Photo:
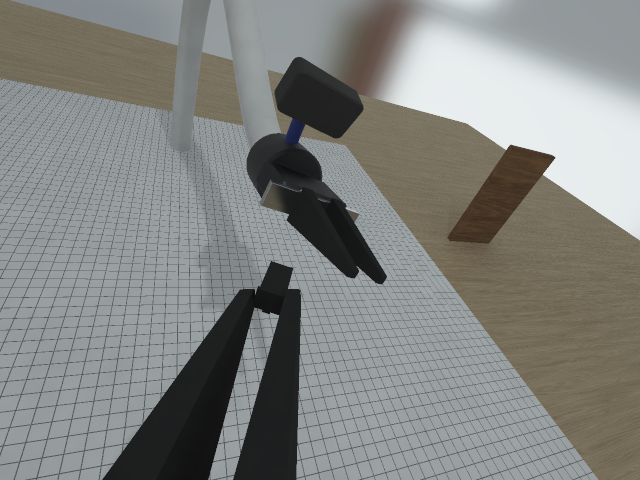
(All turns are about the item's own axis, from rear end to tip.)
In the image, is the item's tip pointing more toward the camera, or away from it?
Away
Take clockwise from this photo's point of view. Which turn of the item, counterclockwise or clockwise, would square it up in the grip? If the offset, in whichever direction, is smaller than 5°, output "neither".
Counterclockwise
